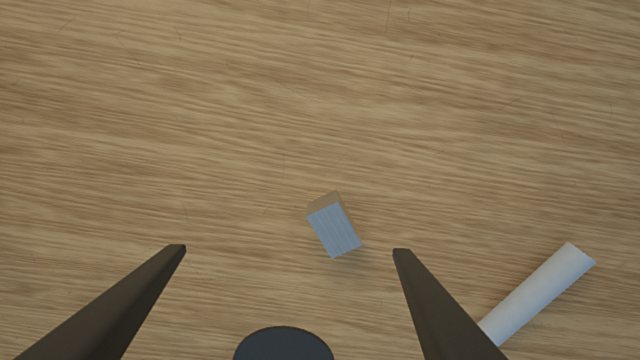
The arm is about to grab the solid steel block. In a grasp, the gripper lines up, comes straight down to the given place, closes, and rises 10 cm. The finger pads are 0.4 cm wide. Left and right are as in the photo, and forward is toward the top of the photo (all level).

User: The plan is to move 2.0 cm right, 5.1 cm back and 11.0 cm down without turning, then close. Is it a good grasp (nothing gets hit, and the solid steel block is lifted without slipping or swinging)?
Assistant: Yes

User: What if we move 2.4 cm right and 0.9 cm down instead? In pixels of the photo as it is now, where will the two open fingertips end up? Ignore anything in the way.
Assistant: (260, 235) and (452, 238)

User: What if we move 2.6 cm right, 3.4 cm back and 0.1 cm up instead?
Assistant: (266, 326) and (453, 330)

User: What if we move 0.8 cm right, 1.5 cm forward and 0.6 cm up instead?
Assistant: (196, 215) and (424, 219)

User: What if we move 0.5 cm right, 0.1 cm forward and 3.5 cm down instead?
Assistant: (228, 202) and (388, 204)

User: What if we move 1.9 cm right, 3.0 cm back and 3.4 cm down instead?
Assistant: (262, 263) and (411, 266)

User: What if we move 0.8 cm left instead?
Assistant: (163, 248) and (370, 252)
